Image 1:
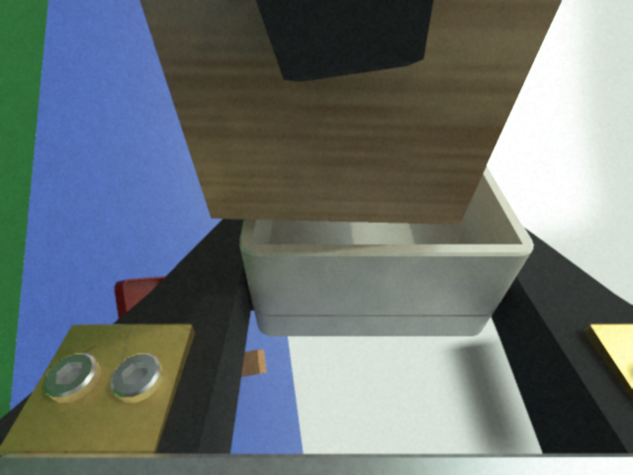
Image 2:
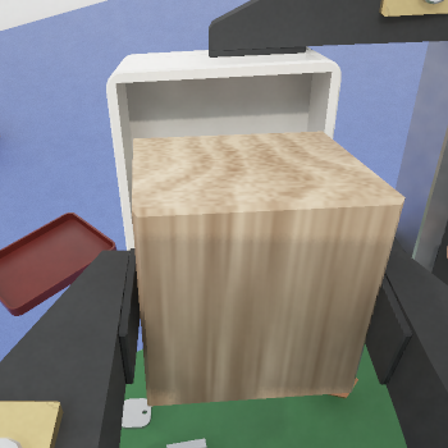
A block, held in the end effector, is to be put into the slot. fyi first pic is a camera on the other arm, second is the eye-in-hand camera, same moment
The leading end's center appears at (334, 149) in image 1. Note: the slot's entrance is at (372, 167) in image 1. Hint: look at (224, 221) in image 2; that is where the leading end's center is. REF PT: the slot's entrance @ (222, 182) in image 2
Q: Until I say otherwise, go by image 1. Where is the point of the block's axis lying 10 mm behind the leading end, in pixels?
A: (336, 97)

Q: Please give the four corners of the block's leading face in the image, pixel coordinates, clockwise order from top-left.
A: (252, 97), (417, 100), (452, 224), (217, 218)

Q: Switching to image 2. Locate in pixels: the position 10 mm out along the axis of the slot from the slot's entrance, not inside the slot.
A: (225, 200)

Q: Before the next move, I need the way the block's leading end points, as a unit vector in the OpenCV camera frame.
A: [-0.07, -0.57, 0.82]

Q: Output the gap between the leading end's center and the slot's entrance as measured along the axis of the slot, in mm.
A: 3.9 mm

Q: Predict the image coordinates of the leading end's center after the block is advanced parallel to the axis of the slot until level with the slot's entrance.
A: (223, 214)

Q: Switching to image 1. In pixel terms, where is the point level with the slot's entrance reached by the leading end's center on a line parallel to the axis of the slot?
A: (333, 167)

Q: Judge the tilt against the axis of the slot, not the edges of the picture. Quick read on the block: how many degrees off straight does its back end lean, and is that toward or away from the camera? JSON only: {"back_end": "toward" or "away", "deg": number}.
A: {"back_end": "toward", "deg": 5}

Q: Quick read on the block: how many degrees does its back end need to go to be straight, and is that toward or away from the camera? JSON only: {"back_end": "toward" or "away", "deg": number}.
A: {"back_end": "away", "deg": 5}

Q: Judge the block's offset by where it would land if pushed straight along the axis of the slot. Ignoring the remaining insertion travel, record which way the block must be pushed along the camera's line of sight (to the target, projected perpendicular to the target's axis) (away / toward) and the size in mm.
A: Away, 1.1 mm

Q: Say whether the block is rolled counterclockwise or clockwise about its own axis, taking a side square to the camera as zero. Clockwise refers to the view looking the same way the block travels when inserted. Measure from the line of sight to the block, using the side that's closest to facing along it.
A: Counterclockwise

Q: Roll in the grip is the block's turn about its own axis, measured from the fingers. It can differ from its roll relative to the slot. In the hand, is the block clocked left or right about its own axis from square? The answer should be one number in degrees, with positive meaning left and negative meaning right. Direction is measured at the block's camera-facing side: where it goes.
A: 0

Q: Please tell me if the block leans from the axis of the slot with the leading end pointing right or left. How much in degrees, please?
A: Left, 1 degree

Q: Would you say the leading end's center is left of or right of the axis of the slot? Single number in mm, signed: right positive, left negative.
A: -7.2

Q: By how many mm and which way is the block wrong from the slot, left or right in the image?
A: 7.2 mm left

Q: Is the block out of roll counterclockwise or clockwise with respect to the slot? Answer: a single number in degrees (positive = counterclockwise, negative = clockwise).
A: -2

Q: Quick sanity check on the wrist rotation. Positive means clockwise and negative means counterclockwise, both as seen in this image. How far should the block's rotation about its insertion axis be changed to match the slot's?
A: -2°
